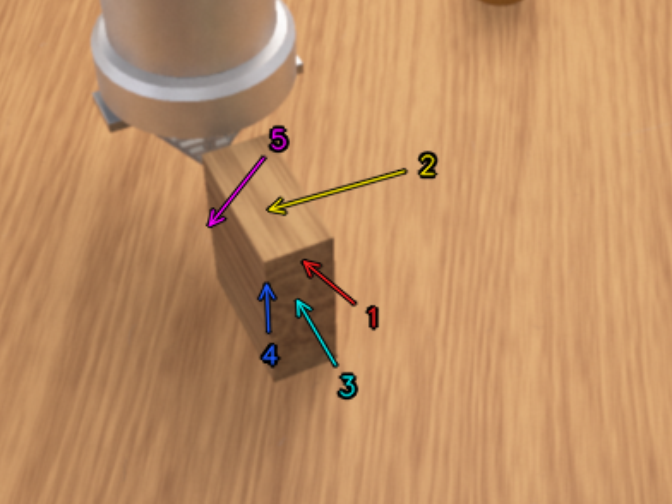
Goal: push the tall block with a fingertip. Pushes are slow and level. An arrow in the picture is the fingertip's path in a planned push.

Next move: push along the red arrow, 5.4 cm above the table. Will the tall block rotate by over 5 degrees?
No
